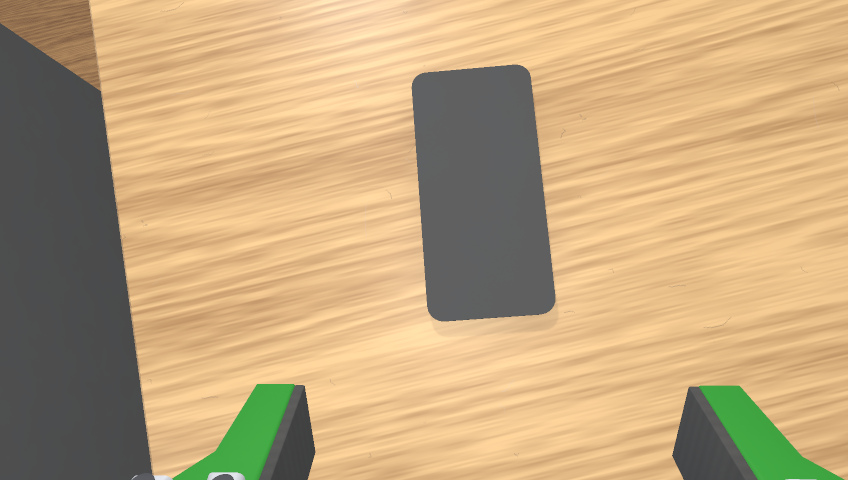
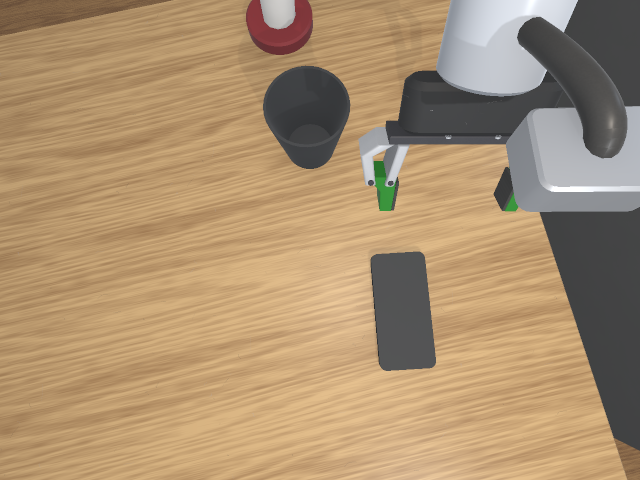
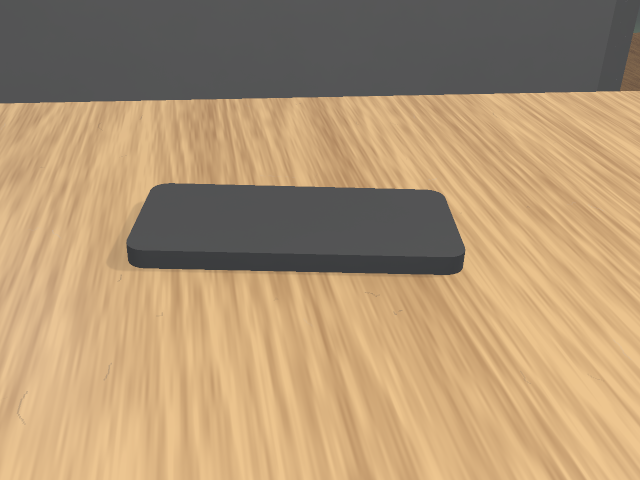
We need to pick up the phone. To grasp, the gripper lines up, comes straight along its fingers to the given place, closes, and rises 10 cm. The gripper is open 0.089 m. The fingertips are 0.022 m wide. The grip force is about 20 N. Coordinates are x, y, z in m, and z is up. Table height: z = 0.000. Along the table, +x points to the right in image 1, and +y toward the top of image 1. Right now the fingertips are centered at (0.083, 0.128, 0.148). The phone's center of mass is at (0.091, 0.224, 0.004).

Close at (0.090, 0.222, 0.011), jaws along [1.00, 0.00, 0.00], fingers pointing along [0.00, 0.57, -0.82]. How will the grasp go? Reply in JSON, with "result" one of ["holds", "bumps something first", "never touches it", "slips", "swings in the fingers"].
{"result": "holds"}
